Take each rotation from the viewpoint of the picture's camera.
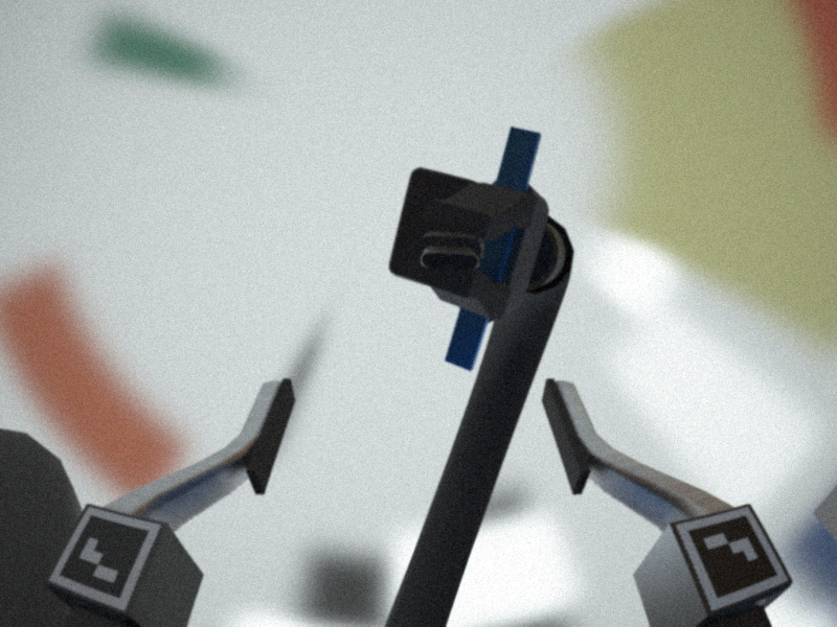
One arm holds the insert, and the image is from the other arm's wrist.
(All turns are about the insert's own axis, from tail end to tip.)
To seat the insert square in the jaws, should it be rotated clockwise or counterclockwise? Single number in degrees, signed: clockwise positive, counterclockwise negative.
13
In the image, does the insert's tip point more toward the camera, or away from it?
Toward
